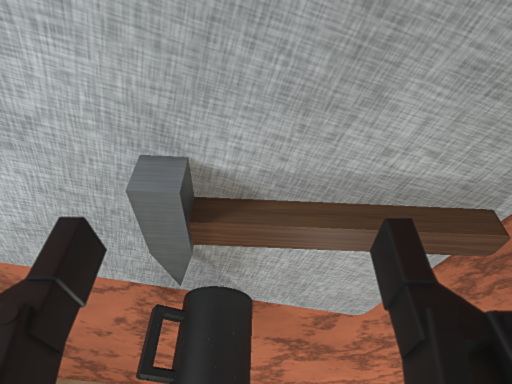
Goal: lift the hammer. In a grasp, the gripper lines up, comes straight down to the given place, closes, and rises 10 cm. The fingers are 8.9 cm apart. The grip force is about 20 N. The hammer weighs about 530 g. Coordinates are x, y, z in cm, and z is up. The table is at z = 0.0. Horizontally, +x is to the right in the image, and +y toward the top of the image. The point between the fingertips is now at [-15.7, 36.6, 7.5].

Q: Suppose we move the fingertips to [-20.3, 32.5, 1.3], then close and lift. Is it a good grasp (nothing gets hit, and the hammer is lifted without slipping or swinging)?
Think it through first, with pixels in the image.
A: Open fingertips: [81, 180] and [243, 180]
Their height above the table: 1.3 cm
Way in: clear.
The fingers overlap it by 1.4 cm from their tips.
Width at the pads: 2.7 cm
Once gripped, the pads press on it head-on.
Weight: about 530 g
Center of mass: [190, 221], 4.0 cm horizontally from the middle of where it's gripped
The pads can hold that.
Answer: Yes.

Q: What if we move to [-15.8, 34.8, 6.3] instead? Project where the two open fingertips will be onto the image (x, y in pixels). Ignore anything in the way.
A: [123, 235] and [353, 236]

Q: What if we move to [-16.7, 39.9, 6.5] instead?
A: [30, 131] and [365, 129]

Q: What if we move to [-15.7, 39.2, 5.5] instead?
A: [88, 130] and [385, 129]

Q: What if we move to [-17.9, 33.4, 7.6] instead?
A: [70, 281] and [296, 283]

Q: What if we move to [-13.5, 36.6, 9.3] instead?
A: [154, 288] and [473, 292]

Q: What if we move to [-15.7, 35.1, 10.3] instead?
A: [82, 340] and [383, 345]

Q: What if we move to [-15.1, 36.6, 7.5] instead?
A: [115, 234] and [394, 235]
